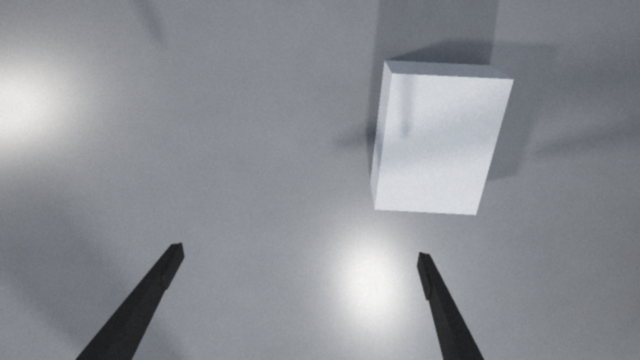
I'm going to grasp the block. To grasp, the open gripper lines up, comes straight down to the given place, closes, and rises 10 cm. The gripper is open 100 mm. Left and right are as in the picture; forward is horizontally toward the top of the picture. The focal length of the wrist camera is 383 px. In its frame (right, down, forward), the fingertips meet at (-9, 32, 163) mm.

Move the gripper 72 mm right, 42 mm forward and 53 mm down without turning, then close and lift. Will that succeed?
Yes

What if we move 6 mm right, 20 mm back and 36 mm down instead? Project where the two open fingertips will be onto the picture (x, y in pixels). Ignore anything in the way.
(224, 236) and (411, 244)

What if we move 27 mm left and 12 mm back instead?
(128, 268) and (352, 278)

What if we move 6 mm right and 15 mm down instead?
(206, 229) and (423, 237)

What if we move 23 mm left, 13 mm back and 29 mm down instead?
(162, 232) and (357, 240)
